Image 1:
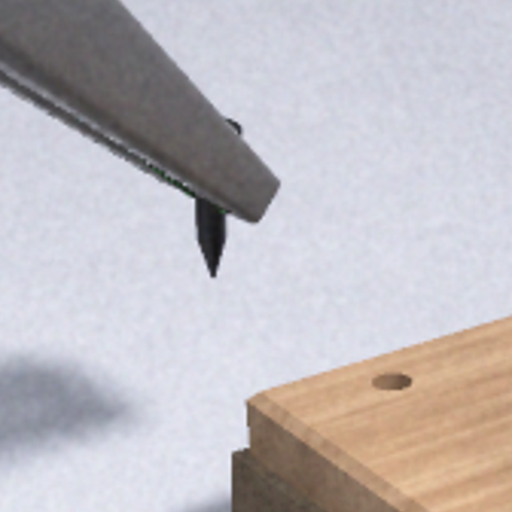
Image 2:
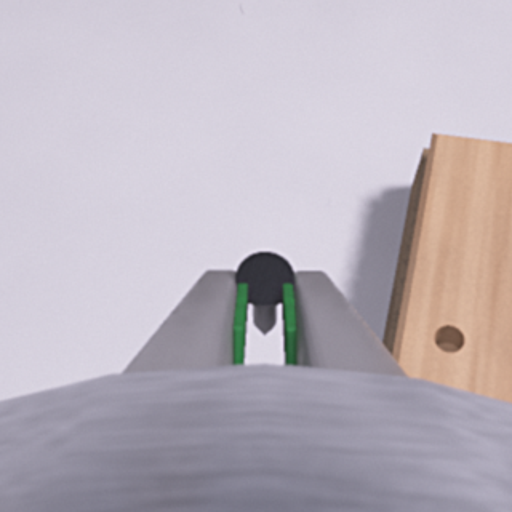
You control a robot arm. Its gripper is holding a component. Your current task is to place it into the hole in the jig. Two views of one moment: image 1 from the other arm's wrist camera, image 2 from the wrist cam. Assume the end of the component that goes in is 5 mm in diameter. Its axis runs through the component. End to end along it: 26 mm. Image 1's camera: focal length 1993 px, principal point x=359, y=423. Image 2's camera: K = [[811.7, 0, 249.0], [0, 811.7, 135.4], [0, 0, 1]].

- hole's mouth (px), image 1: x=392, y=381
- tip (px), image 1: x=213, y=277
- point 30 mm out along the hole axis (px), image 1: x=384, y=196
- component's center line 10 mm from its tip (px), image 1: x=211, y=222
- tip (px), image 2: x=264, y=334
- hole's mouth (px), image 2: x=449, y=338
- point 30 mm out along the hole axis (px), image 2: x=459, y=266
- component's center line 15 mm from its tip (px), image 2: x=264, y=303
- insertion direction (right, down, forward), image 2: [0.13, 0.63, 0.77]
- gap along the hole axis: 8 mm
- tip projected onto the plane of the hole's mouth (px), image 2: x=269, y=350
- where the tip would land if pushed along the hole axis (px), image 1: x=217, y=322
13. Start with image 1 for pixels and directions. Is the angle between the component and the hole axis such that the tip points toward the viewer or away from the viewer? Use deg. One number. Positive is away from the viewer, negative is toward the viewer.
7.1
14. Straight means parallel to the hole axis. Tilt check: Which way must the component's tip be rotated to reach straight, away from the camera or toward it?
The tip must be rotated 7.1° toward the camera.
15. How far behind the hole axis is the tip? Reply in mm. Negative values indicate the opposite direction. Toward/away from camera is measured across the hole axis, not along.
27
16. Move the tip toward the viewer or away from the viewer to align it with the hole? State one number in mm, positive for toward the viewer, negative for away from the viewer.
27
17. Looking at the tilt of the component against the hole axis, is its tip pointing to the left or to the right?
left
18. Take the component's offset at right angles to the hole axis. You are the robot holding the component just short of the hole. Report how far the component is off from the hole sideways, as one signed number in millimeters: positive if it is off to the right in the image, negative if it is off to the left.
-27 mm
